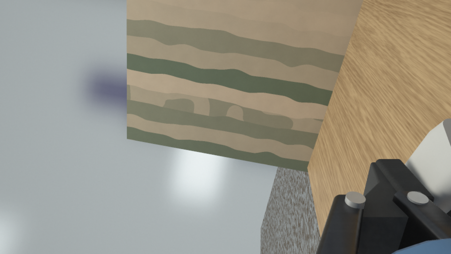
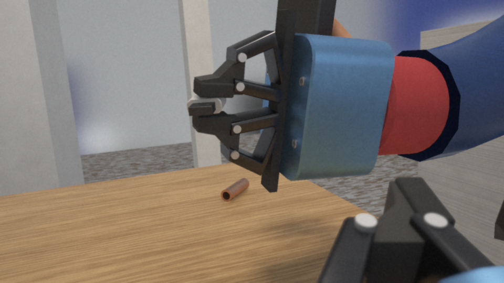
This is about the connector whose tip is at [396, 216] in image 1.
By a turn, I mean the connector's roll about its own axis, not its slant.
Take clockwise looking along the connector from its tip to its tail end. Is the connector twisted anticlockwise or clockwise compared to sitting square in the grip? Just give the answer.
Anticlockwise
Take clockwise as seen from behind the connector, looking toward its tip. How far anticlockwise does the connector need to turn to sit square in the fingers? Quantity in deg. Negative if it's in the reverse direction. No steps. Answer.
9
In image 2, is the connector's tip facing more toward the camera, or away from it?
Toward
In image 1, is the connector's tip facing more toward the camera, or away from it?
Away
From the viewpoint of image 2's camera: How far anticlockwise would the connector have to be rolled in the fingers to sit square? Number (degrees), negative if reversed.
-9
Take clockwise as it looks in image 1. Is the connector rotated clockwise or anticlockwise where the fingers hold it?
Clockwise
